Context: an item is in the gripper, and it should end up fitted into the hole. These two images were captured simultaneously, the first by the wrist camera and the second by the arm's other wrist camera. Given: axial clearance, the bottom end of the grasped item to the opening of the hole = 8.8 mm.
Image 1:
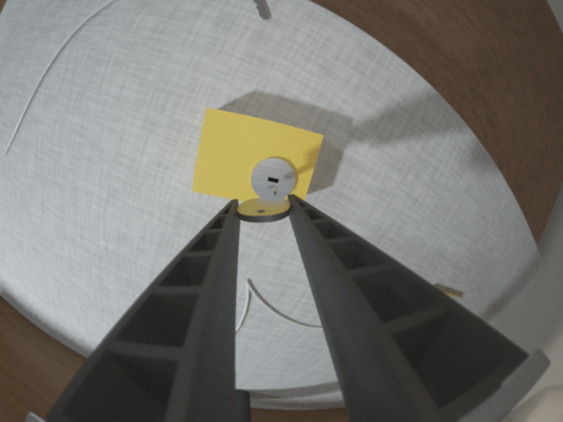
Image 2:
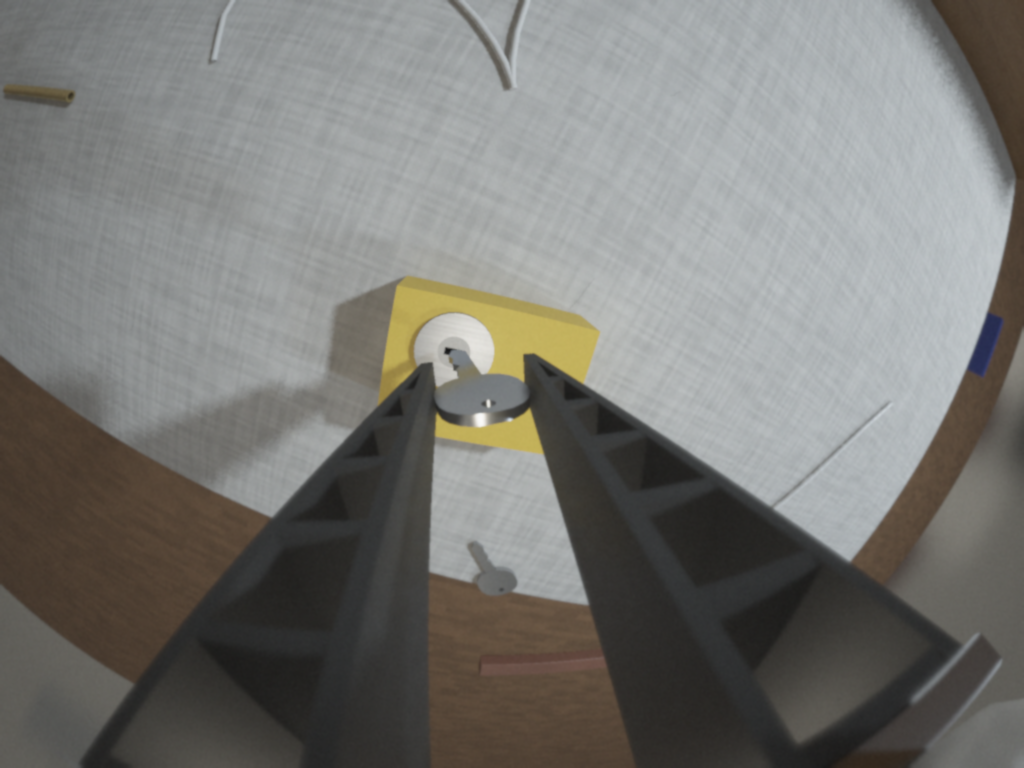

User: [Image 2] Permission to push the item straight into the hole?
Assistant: Not yet. Swing the item's back end 11° left, pivoting on its tip. Turn it 17° clockwise, as seen from its back end. Move the item 2.5 mm farther from the camera. Then guide it straight in.
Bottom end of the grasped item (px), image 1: [273, 186]
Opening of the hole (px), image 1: [273, 180]
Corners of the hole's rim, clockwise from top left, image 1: [268, 176], [279, 179], [278, 183], [267, 180]
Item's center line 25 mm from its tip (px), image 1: [268, 198]
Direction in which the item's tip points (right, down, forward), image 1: [0.08, -0.37, 0.93]
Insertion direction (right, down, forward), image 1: [-0.12, -0.38, 0.92]
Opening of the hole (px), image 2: [454, 352]
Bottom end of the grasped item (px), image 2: [454, 353]
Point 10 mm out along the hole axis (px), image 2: [453, 360]
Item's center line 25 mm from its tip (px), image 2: [469, 376]
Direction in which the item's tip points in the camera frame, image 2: [-0.31, -0.37, 0.88]
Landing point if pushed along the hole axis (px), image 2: [455, 346]
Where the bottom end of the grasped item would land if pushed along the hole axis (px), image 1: [272, 183]
